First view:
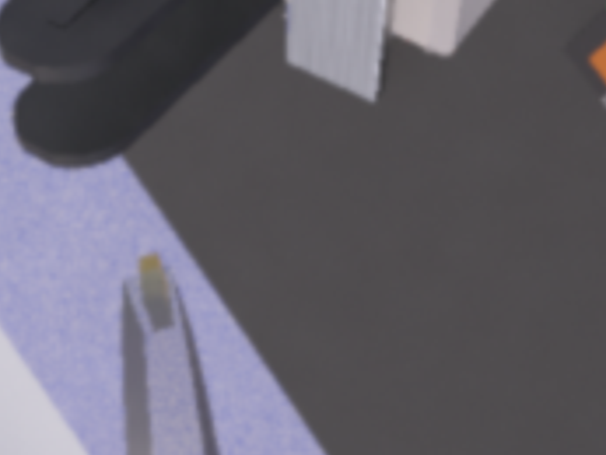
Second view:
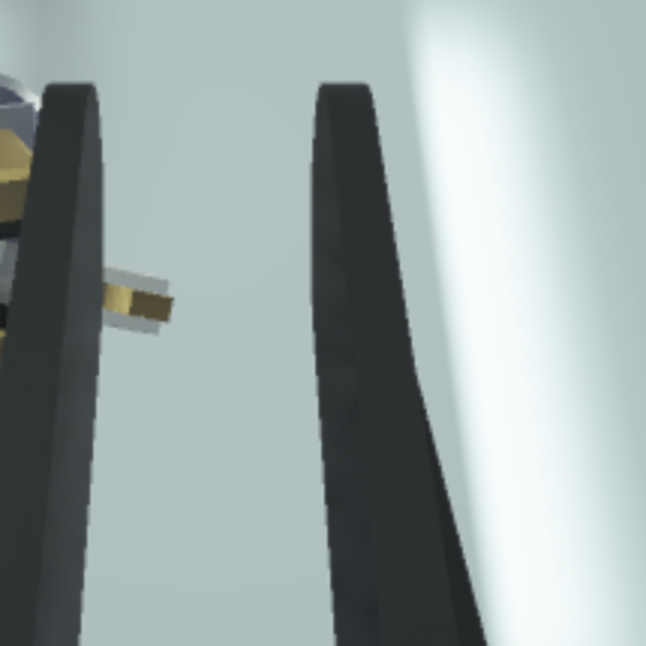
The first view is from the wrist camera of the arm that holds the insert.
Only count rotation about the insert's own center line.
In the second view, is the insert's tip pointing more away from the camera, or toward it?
toward

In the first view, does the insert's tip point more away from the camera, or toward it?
away

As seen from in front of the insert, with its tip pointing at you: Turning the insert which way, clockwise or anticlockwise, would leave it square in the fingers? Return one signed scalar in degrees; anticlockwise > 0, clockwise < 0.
20

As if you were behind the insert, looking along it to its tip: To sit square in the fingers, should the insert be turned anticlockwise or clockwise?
clockwise

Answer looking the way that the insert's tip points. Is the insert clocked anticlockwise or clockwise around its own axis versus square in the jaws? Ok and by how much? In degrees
anticlockwise, 20°

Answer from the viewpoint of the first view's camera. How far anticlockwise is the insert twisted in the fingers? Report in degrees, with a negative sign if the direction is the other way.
20
